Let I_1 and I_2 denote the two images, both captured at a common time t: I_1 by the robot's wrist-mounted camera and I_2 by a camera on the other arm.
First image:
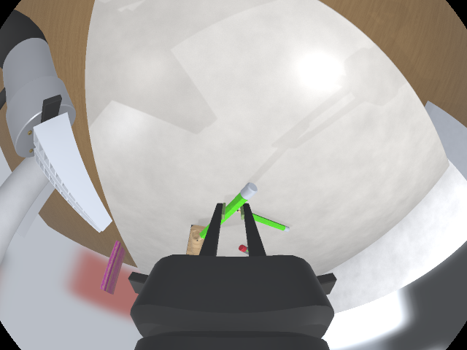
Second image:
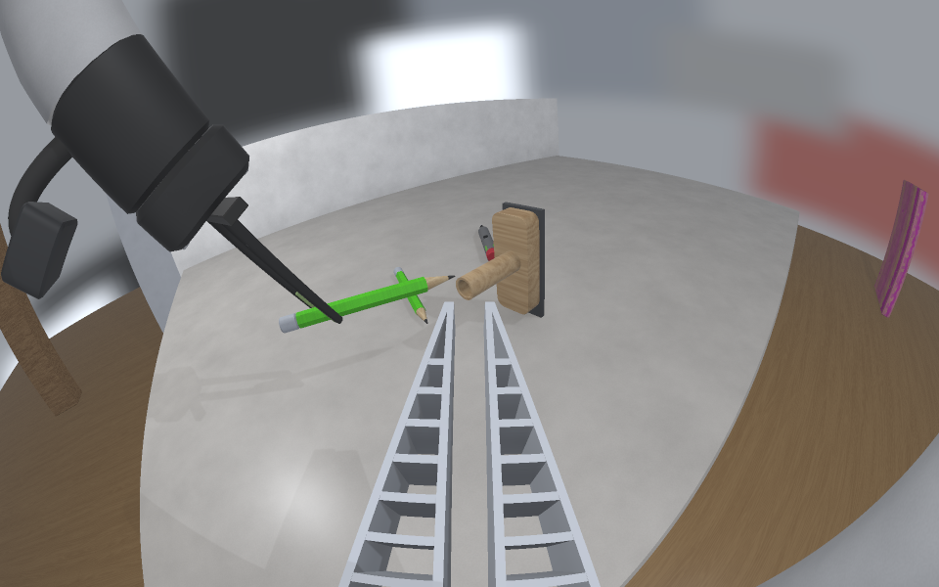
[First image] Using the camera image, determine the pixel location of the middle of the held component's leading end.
[196, 240]
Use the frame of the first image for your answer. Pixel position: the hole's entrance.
[196, 234]
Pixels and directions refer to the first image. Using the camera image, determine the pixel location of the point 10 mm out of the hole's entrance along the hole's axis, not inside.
[196, 231]
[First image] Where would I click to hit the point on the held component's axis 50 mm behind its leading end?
[213, 225]
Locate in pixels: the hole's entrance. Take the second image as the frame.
[464, 288]
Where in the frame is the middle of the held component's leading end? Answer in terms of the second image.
[454, 276]
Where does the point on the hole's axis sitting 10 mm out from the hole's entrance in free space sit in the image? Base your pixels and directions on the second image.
[454, 294]
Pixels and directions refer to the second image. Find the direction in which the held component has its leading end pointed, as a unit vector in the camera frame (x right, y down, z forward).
[0.91, -0.27, 0.32]
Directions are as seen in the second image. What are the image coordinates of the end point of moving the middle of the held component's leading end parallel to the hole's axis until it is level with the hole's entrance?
[460, 272]
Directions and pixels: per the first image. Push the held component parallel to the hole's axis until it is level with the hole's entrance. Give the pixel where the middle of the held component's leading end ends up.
[196, 242]
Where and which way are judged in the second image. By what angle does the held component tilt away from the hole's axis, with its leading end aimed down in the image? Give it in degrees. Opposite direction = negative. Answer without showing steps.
13
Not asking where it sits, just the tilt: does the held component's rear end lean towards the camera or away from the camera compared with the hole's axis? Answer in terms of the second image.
away
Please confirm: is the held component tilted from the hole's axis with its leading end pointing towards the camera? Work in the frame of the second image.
yes
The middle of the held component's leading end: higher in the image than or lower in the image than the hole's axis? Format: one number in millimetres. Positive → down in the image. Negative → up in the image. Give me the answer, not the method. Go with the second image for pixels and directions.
-11.3
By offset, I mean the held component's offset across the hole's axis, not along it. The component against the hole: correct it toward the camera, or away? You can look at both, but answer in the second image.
away
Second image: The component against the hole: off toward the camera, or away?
toward the camera
